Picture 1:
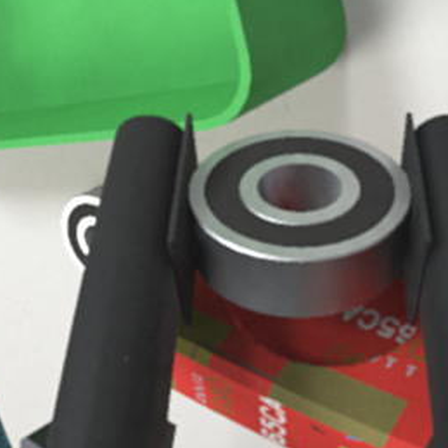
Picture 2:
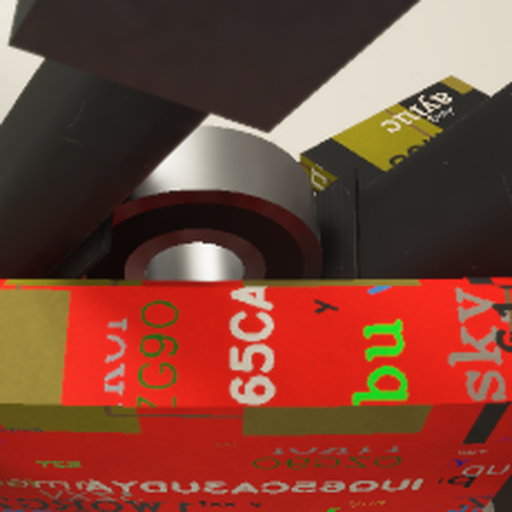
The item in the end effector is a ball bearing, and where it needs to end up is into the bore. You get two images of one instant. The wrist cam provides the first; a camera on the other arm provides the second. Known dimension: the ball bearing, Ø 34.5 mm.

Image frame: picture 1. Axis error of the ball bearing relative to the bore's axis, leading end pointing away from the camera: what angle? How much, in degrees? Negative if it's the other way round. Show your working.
Leading end at (299, 242)
10 mm back along its center line: (299, 192)
If it were straight, that would be at (299, 198)
The difference has a component of 6.0 px away from the camera
At about 4.49 px/mm, that's 6.0 / 4.49 = 1.3 mm
Its tail end leans asin(1.3 / 10) = 7° that way, so its leading end points towards the camera
=> -7
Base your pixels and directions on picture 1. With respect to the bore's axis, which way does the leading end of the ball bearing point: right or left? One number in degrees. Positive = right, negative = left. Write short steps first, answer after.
Leading end at (299, 242)
10 mm back along its center line: (299, 192)
If it were straight, that would be at (299, 198)
The difference has a component of 0.2 px right
At about 6.54 px/mm, that's 0.2 / 6.54 = 0.0 mm
Its tail end leans asin(0.0 / 10) = 0° that way
=> 0
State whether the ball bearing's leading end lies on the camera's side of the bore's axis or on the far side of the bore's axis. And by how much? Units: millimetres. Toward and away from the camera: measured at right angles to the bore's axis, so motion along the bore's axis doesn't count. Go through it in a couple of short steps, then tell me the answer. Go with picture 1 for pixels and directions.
Picture 1: leading end at (299, 242), bore at (330, 279)
Picture 2: leading end at (195, 273), bore at (223, 365)
Let g be the gap along the axis, d the offset away from picture 1's camera, and s the offset to the right in picture 1
s ≈ -5.3 mm
In picture 1 it looks 5.8 mm out along the axis: 0.64 g + 0.76 d + 0.02 s = 5.8
In picture 2 it looks 12.4 mm out along the axis: 0.91 g - 0.36 d - 0.19 s = 12.4
Solving: g = 11.7 mm, d = -2.1 mm
=> 2.1 mm to the camera's side
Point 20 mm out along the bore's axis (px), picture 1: (334, 197)
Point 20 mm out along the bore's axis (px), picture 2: (223, 236)
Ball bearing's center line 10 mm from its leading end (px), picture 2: (192, 215)
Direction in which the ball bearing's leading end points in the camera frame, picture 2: [0.06, 0.76, -0.65]
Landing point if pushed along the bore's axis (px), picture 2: (193, 351)
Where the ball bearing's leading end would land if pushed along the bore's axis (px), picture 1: (298, 287)
